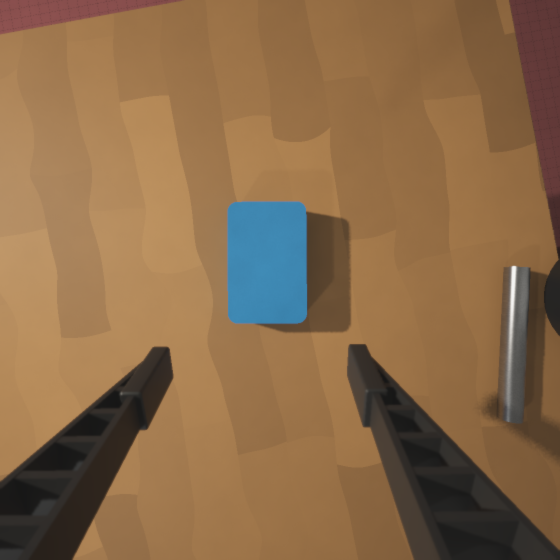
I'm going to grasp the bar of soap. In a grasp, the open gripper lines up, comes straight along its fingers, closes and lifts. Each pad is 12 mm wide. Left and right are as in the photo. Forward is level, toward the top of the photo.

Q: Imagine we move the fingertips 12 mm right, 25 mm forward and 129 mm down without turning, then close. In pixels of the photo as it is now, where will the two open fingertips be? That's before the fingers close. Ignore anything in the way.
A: [242, 291] and [331, 290]

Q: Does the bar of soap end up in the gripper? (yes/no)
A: no
